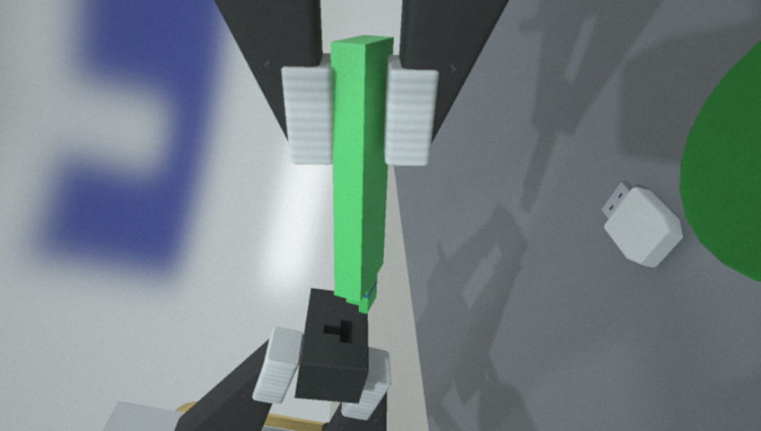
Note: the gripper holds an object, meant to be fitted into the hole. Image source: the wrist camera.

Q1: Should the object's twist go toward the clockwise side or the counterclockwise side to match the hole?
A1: counterclockwise

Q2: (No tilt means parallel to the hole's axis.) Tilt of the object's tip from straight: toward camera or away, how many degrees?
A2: Toward, 4°

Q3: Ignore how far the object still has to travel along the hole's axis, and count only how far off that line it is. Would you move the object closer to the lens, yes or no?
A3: Yes

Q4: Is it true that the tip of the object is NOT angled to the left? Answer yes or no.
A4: yes

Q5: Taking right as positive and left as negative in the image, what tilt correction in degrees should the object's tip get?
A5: -10°

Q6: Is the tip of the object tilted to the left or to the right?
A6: The tip is tilted to the right.

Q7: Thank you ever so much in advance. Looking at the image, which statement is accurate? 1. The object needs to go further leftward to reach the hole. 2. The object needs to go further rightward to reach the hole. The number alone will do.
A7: 1

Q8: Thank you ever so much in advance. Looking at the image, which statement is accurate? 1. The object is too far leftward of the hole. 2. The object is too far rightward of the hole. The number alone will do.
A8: 2

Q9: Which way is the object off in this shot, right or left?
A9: It's off to the right.
